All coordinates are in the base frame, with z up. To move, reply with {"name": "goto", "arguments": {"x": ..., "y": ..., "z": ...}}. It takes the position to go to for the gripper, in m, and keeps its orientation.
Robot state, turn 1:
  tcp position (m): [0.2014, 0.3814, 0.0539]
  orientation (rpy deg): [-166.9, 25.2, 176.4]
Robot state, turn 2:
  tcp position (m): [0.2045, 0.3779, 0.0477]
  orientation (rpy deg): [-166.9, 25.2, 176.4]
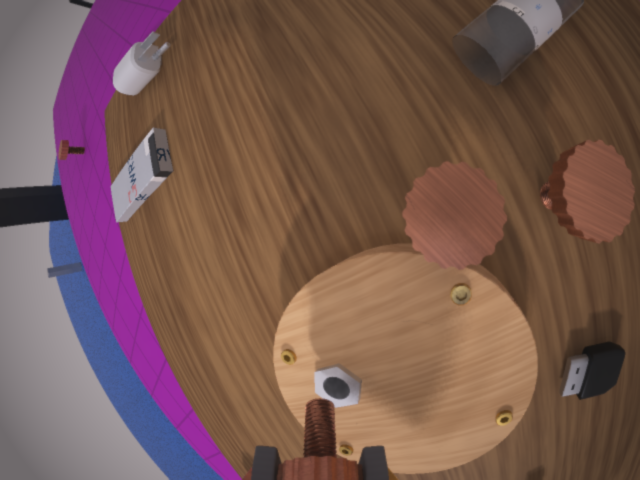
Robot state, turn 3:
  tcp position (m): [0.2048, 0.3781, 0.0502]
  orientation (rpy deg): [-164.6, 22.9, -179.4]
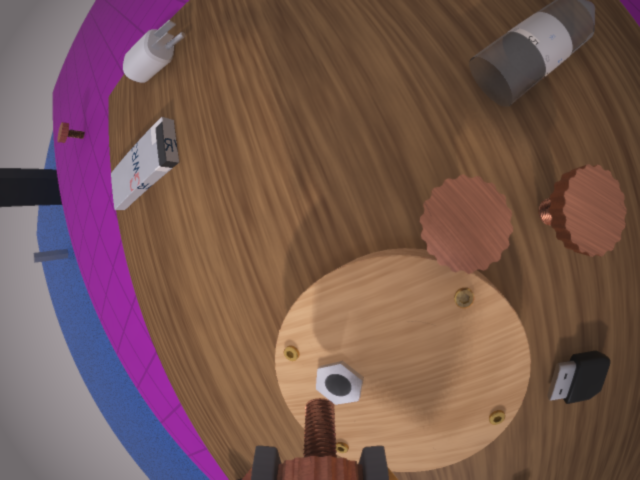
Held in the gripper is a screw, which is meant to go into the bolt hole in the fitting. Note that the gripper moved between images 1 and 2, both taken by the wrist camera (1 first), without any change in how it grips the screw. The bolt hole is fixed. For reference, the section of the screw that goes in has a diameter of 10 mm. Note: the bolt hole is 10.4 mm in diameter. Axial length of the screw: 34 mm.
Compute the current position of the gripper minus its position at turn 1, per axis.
[0.0034, -0.0033, -0.0037]
